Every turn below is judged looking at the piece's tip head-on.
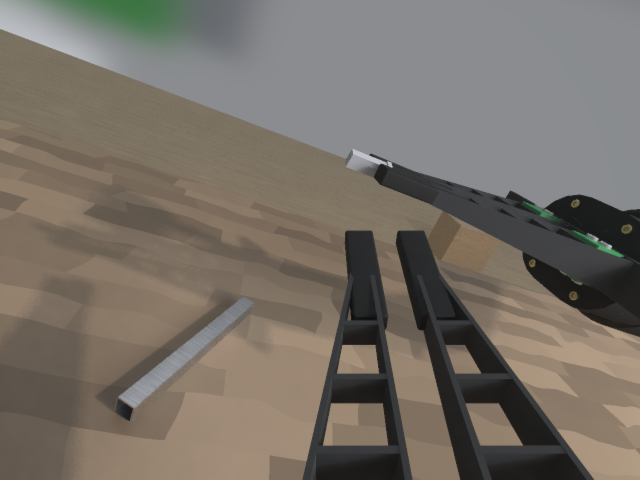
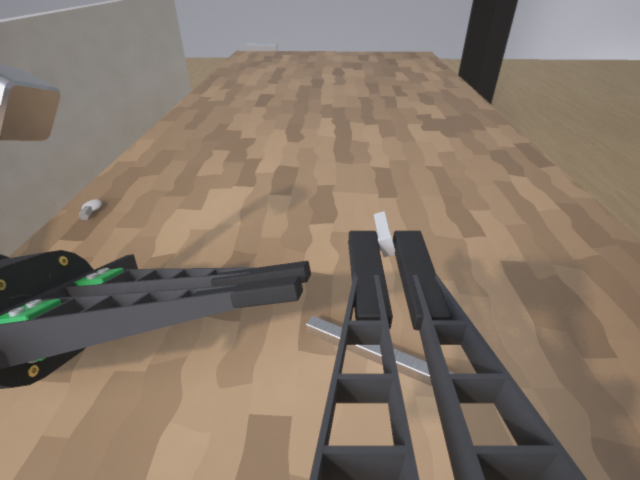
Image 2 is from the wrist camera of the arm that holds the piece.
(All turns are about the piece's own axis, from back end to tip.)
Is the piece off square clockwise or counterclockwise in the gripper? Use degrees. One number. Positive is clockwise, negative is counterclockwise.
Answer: +18

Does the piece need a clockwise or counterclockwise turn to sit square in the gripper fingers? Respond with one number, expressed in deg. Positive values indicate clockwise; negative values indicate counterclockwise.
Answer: -18
